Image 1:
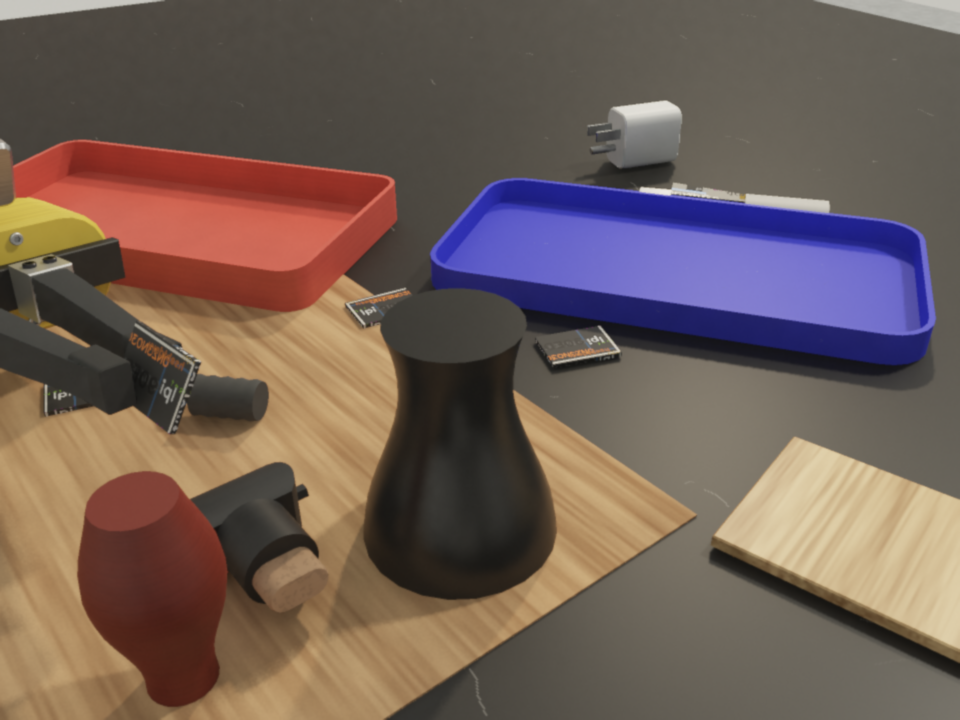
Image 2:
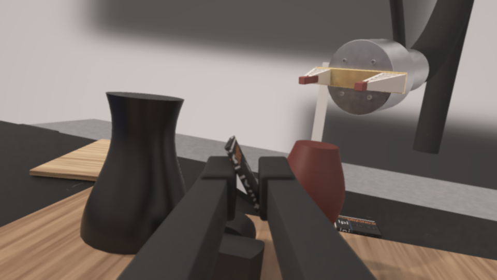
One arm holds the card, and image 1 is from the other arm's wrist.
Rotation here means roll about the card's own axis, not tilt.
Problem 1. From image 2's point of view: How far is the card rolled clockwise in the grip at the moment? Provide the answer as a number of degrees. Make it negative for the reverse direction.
-26
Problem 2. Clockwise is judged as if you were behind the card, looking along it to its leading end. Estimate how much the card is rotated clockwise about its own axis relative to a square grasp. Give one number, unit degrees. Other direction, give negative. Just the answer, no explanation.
-26
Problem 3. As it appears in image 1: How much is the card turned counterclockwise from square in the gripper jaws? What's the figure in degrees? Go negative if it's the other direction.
-26
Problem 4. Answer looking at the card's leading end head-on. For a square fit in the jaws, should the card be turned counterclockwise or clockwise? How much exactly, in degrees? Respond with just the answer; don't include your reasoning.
26° counterclockwise
